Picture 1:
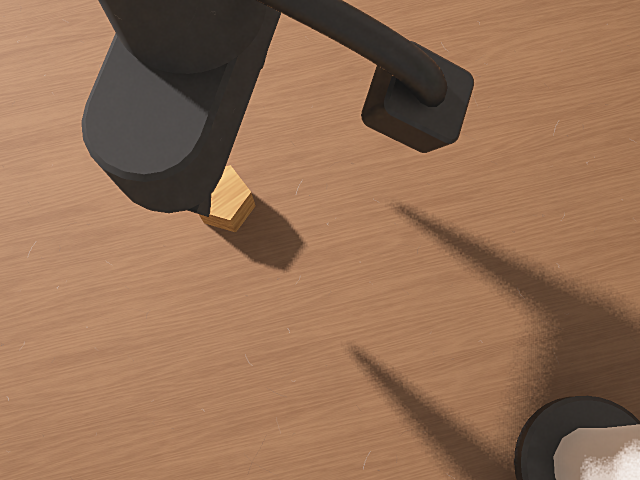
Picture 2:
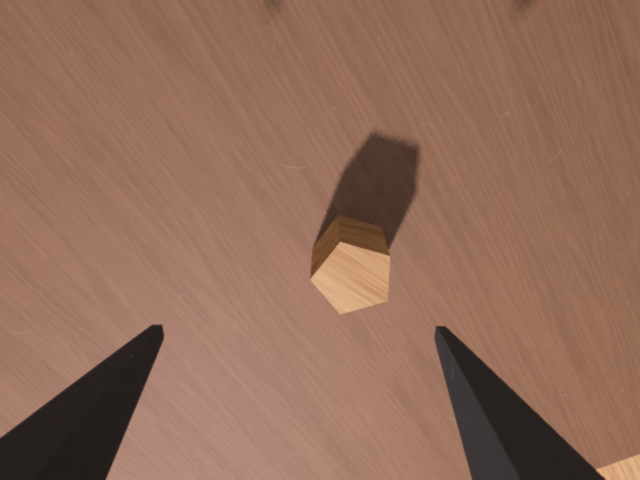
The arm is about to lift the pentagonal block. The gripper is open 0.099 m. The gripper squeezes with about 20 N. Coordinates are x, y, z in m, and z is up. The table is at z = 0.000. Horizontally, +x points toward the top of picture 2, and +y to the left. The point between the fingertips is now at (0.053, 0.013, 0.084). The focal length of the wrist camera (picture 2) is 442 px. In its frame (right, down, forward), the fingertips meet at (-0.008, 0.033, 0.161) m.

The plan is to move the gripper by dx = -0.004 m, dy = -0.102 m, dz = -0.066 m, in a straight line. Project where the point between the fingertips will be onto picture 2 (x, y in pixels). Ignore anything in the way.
(510, 259)

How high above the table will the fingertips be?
0.018 m

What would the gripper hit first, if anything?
The pentagonal block

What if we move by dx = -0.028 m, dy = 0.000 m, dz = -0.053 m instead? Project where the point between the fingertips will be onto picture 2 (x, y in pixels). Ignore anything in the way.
(305, 312)

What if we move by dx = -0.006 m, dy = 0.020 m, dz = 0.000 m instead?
(245, 344)
